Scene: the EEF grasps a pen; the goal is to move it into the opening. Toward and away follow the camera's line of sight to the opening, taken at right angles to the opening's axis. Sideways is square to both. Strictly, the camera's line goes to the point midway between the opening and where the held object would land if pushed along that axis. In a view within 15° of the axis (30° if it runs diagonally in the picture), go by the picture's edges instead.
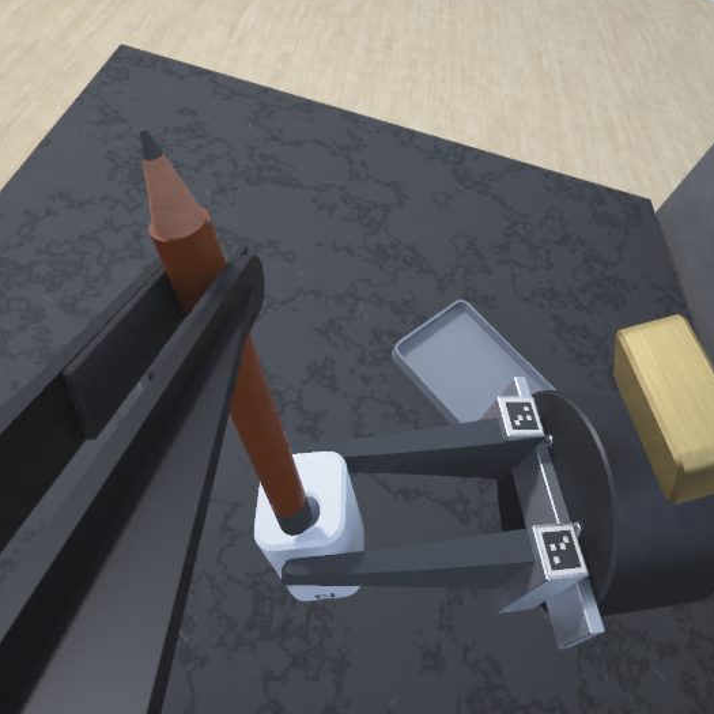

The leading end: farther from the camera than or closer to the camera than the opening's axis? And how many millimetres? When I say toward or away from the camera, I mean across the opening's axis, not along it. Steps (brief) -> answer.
Leading end at [296, 519], opening at [302, 511]
Gap along the axis ≈ 7.0 mm
Pushed straight in, it lands at [300, 528]
Its miss has a component of 12.6 px closer to the camera
Scale that way ≈ 3.07 px/mm
Offset = 12.6 / 3.07 = 4.1 mm
Answer: closer, 4.1 mm

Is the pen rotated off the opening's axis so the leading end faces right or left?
left

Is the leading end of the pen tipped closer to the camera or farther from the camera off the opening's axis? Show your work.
If it were straight, the pen would be seen about 23° from end-on
It's seen about 26° from end-on
Its back end leans 26 - 23 = 3° farther from the camera, so its leading end points closer to the camera
Answer: closer

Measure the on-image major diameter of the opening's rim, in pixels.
38 px

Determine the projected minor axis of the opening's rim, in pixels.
32 px

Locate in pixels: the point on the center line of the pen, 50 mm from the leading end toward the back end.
[262, 432]

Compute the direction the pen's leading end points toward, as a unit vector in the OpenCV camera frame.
[0.00, 0.75, 0.66]

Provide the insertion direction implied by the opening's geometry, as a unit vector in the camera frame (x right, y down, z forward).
[0.00, 0.71, 0.71]
